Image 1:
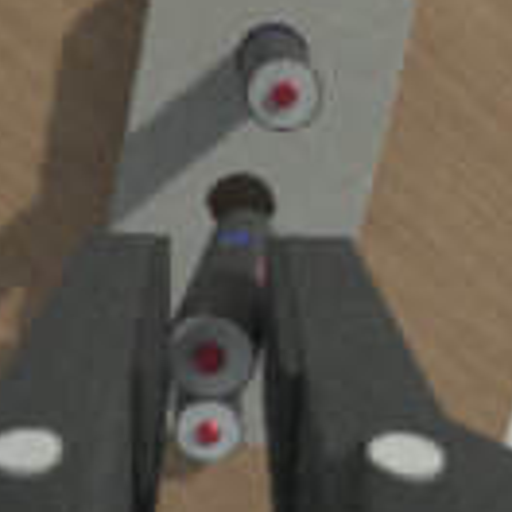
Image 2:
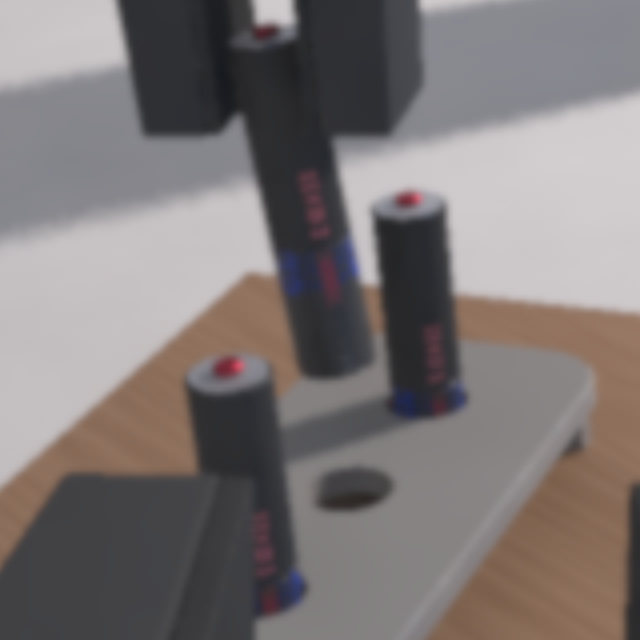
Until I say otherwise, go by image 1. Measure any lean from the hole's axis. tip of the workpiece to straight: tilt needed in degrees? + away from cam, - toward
-3.5°

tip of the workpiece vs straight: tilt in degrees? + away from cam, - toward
+3.5°

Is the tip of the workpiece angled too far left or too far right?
Too far right

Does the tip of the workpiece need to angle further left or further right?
Further left

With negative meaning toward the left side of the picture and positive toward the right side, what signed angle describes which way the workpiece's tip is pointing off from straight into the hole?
+6.1°
